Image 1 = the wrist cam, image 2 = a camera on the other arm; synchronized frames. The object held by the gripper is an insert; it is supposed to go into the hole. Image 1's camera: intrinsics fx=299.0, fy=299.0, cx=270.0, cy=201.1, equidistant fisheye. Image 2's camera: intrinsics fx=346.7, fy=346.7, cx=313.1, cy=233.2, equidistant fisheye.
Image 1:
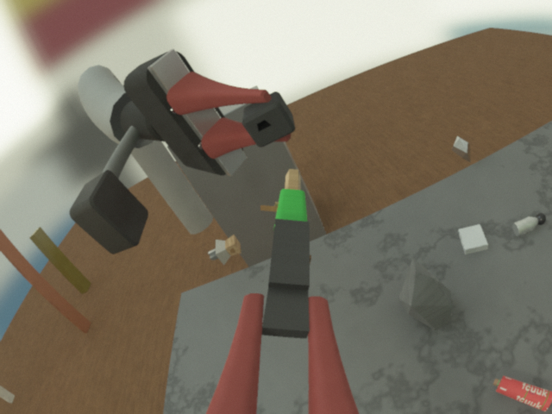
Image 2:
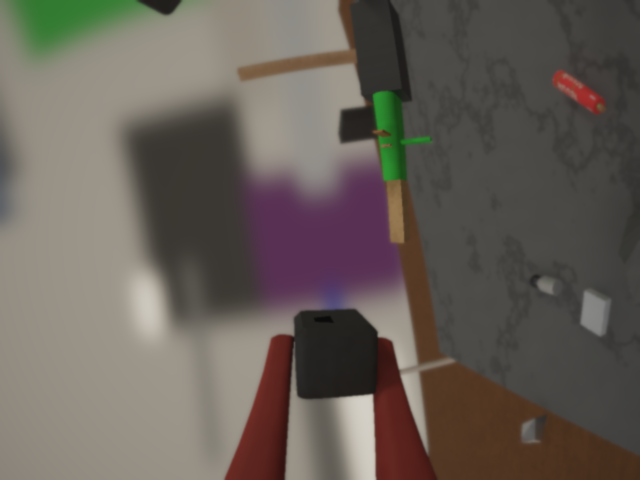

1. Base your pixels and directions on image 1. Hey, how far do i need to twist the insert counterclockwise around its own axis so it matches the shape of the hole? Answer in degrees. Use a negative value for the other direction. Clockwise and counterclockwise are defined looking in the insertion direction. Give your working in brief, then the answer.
Across its tip, its midline runs from [286, 171] to [300, 173]
Matched to the hole, that would run from [287, 175] to [300, 169]
So it's rolled about 33° clockwise
So: 33
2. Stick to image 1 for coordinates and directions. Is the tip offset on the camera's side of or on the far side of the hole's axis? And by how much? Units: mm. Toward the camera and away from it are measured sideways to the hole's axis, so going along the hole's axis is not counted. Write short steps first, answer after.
Image 1: tip at [293, 172], hole at [262, 125]
Image 2: tip at [399, 241], hole at [323, 319]
Let g be the gap along the axis, d the offset away from image 1's camera, and s the offset to the right in image 1
s ≈ 13.0 mm
In image 1 it looks 22.5 mm out along the axis: 0.45 g + 0.89 d - 0.09 s = 22.5
In image 2 it looks 19.7 mm out along the axis: 0.97 g - 0.08 d + 0.23 s = 19.7
Solving: g = 18.6 mm, d = 17.2 mm
So: Far side, 17.2 mm
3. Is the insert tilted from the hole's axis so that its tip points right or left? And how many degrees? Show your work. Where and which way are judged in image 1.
Tip at [293, 172]
50 mm back along its center line: [289, 254]
If it were straight, that would be at [304, 255]
The difference has a component of 14.7 px left
At about 2.82 px/mm, that's 14.7 / 2.82 = 5.2 mm
Its back end leans asin(5.2 / 50) = 6° that way, so its tip points right
So: Right, 6 deg
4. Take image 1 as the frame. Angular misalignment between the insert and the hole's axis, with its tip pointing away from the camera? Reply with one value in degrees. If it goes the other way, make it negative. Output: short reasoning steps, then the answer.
If it were straight, the insert would be seen about 36° from end-on
It's seen about 35° from end-on
Its back end leans 36 - 35 = 1° towards the camera, so its tip points away from the camera
So: 1
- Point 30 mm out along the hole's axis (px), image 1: [263, 157]
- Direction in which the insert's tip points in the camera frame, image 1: [0.08, -0.65, 0.76]
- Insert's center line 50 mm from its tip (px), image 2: [382, 58]
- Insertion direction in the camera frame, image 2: [0.02, 1.00, -0.01]
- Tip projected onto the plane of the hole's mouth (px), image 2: [399, 311]
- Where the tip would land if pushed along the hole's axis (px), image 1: [290, 151]
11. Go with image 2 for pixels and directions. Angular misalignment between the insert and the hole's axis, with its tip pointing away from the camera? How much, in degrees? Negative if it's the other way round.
6
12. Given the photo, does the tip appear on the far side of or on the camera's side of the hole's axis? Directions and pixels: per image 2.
Far side
